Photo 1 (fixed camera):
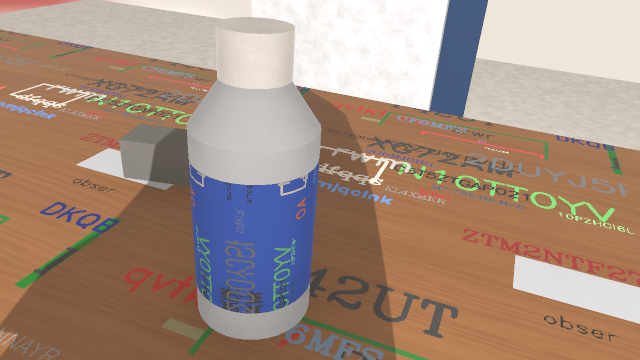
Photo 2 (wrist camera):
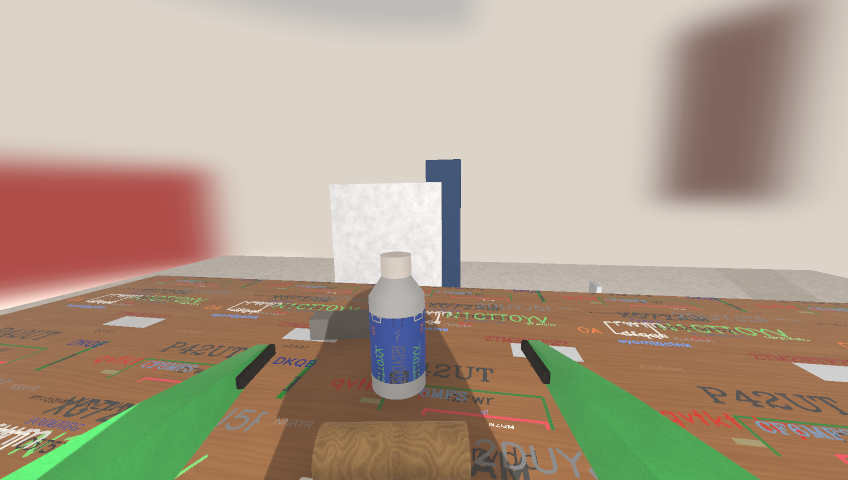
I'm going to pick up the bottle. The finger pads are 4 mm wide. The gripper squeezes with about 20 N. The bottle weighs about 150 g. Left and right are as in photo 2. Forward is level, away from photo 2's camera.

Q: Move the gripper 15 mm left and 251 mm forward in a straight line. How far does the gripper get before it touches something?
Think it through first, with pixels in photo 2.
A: Path of the gripper's tip: (398, 346) to (403, 245)
Height above the table: 118 mm to 118 mm
After 224 mm, the body of the gripper hits the bottle at (395, 278).
Answer: About 224 mm
